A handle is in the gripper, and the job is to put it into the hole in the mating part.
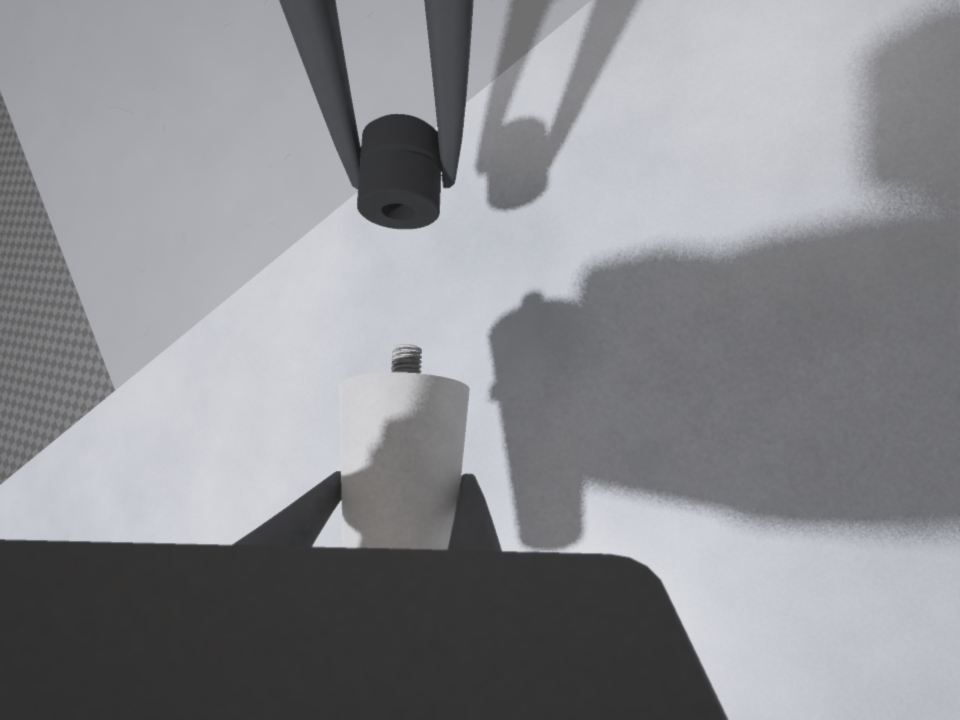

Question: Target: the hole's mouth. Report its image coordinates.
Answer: (398, 211)

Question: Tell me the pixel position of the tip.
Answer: (407, 348)

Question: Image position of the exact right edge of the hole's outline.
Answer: (415, 213)

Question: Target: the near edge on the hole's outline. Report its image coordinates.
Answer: (398, 203)

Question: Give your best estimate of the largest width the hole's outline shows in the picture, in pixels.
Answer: 34

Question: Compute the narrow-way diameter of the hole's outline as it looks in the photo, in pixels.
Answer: 16

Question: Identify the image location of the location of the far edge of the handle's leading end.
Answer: (406, 352)

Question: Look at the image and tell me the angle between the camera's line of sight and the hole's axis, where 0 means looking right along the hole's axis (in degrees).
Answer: 62.7

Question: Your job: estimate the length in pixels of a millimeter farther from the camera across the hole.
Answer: 1.7

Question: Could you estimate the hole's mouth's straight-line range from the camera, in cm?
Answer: 16.8 cm

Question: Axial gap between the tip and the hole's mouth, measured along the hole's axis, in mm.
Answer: 38.8 mm

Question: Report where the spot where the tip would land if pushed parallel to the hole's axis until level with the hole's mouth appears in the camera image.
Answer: (414, 211)

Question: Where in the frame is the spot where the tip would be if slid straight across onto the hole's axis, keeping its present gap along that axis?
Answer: (390, 348)

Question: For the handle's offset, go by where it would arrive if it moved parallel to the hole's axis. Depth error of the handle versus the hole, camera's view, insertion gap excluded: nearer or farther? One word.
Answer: nearer

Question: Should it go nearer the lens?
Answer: No

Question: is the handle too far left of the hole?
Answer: no

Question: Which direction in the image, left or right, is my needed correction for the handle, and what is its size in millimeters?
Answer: Left, 4.2 mm

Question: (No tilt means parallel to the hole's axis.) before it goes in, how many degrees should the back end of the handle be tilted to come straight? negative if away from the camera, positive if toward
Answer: -2.5°

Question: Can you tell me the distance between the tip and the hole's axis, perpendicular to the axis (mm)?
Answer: 4.4
